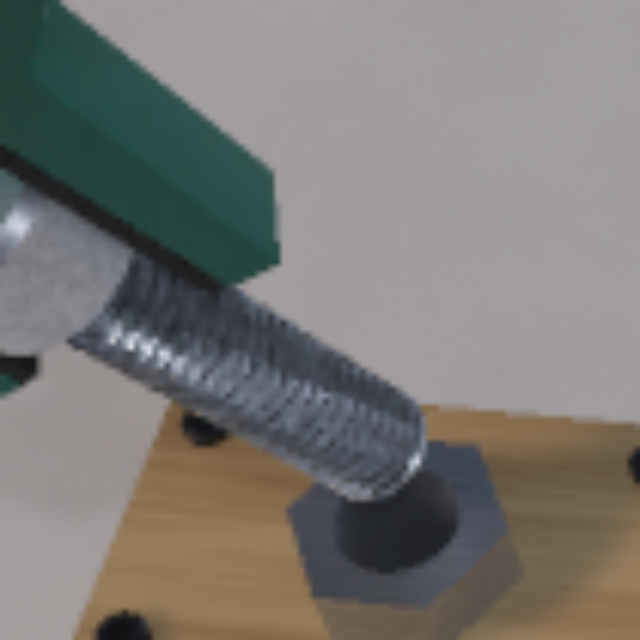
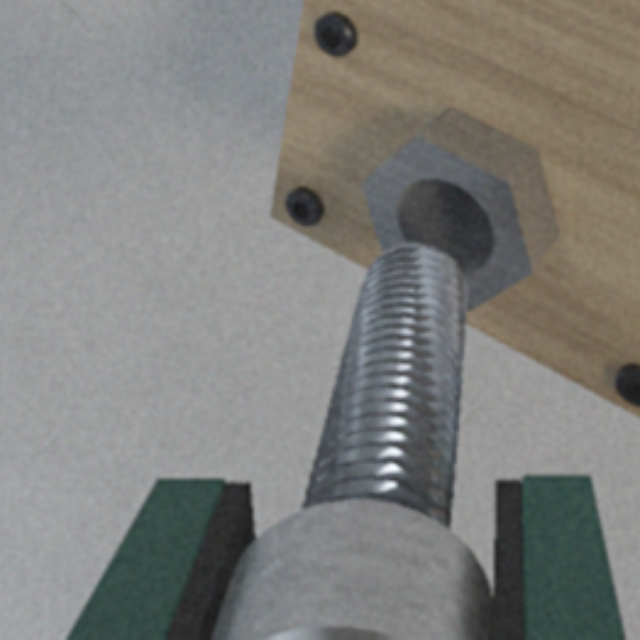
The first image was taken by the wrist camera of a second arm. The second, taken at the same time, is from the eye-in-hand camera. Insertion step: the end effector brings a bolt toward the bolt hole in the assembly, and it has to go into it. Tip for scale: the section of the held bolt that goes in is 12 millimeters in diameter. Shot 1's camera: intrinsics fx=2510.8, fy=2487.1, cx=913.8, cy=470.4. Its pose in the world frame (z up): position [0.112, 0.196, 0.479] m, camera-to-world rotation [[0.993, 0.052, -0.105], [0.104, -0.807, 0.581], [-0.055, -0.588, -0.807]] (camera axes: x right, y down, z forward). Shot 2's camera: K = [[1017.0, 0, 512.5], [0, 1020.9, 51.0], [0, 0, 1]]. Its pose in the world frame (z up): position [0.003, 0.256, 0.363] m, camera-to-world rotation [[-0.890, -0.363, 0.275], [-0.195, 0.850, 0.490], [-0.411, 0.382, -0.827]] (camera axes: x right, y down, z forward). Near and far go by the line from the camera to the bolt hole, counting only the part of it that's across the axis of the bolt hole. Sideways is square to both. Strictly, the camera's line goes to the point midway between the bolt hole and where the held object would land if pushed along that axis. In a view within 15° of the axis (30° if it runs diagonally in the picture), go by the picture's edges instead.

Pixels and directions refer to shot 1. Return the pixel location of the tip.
(381, 448)
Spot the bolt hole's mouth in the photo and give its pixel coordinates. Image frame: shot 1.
(397, 519)
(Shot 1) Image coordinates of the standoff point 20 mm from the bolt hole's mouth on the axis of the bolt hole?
(349, 398)
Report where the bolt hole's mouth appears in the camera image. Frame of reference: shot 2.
(444, 227)
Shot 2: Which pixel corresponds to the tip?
(415, 288)
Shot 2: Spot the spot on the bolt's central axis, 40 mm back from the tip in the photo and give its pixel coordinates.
(369, 561)
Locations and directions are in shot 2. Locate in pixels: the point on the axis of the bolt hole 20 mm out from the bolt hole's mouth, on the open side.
(351, 332)
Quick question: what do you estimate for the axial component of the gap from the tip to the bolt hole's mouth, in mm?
7.2 mm
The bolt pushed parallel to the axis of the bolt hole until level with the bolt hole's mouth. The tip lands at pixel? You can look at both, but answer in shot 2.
(445, 253)
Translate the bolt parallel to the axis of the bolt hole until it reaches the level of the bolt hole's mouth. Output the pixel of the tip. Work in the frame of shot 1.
(397, 490)
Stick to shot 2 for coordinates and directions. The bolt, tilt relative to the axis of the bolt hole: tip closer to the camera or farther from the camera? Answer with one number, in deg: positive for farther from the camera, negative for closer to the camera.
22
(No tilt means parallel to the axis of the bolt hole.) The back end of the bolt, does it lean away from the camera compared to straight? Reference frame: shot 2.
No
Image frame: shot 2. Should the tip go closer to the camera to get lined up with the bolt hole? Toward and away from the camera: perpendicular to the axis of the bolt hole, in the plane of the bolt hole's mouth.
yes
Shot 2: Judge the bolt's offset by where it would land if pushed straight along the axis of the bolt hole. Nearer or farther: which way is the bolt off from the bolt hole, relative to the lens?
Farther
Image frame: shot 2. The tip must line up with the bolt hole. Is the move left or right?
left
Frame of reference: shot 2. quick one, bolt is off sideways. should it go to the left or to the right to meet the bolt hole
to the left
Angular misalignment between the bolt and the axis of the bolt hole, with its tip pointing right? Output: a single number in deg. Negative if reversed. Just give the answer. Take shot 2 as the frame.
-15
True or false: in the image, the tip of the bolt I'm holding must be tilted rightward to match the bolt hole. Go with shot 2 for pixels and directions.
True
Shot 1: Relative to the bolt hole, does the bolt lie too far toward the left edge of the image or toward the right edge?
It lies too far toward the right edge.
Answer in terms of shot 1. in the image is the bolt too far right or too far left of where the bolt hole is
too far right
